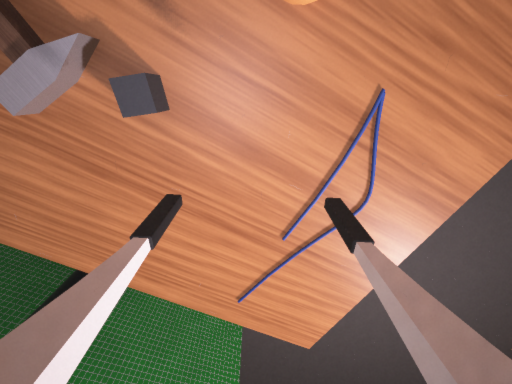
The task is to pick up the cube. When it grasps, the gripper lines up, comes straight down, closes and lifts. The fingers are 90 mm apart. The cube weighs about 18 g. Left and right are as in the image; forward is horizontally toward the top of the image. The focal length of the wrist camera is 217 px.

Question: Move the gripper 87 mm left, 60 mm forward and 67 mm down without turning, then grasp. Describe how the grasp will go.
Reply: It's held firmly, and lifts cleanly.

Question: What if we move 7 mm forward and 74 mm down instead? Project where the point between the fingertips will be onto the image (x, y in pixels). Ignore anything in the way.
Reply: (254, 157)

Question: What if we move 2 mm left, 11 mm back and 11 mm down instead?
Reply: (250, 208)

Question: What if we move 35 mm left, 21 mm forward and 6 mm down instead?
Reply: (196, 166)

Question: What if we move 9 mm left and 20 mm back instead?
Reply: (241, 227)
